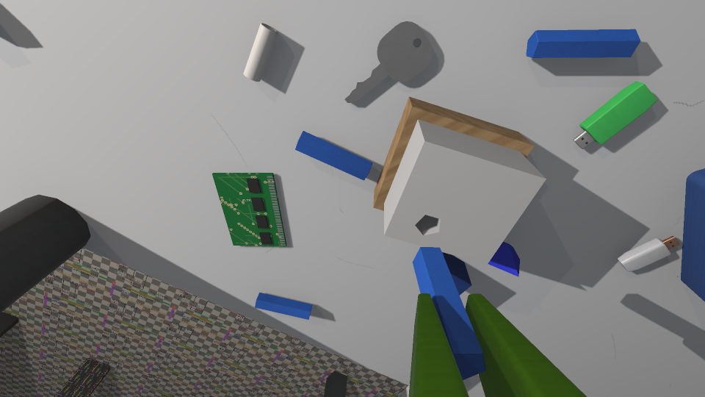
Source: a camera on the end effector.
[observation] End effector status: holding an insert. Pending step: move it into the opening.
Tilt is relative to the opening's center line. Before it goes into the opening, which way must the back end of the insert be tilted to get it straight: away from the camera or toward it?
The back end must be tilted 2° away from the camera.
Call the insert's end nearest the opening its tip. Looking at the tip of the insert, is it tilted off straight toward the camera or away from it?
Away
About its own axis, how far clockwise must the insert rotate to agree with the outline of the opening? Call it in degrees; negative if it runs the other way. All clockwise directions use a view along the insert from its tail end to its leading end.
16
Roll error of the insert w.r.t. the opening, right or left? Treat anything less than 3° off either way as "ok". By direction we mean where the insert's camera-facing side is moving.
Left
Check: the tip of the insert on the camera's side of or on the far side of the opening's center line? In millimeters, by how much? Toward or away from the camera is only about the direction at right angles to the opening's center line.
7.9 mm to the camera's side
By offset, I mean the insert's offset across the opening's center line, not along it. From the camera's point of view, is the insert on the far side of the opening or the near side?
The near side
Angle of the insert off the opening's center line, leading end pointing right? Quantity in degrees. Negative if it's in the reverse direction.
-5
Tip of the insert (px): (428, 257)
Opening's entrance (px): (428, 225)
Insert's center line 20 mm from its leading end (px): (441, 297)
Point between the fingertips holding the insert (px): (446, 307)
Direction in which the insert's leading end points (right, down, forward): [-0.01, -0.45, 0.89]
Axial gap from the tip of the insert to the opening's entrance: 30.5 mm
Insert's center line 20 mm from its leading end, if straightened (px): (436, 300)
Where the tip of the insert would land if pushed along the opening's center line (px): (420, 212)
